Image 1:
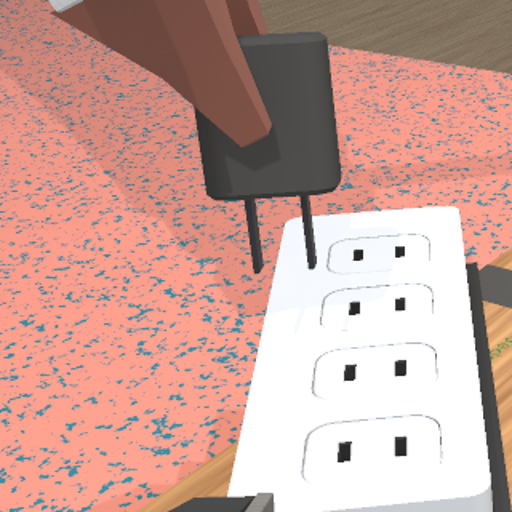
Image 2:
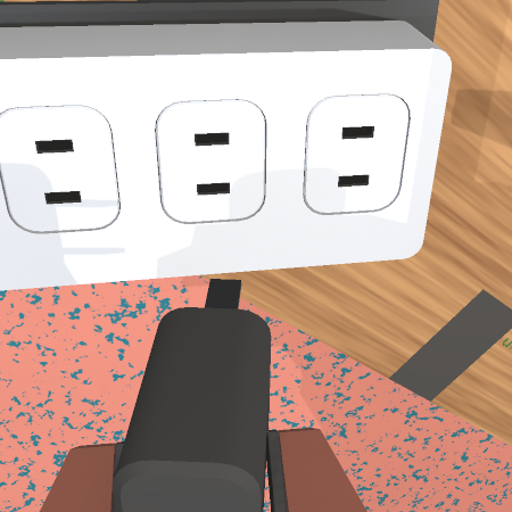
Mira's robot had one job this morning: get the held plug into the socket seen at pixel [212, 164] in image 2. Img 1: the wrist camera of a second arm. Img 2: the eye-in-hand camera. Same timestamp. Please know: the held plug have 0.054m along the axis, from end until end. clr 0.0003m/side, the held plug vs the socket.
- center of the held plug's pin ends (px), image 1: (286, 268)
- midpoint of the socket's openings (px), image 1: (375, 370)
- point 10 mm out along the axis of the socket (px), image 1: (370, 336)
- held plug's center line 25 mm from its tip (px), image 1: (273, 165)
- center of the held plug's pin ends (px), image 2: (226, 306)
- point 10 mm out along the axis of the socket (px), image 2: (216, 184)
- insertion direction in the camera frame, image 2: [-0.18, -0.53, 0.83]
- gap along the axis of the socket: 30.4 mm
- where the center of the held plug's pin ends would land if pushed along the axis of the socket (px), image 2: (213, 230)
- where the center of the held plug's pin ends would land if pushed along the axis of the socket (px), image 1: (303, 376)
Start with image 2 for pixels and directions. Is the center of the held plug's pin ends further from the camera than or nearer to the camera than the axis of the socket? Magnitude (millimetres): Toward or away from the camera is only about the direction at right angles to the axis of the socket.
17.7 mm further
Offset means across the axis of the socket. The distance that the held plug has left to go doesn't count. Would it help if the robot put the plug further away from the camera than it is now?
No
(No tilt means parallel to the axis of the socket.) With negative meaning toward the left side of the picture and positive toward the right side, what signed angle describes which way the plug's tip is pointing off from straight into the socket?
+12°
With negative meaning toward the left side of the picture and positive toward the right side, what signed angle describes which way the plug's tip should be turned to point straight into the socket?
-12°
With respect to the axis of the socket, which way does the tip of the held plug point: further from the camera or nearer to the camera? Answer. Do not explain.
further
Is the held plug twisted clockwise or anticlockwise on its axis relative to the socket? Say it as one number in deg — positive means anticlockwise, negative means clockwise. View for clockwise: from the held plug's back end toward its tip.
0
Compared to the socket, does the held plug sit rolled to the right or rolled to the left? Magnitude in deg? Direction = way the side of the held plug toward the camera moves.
0 degrees
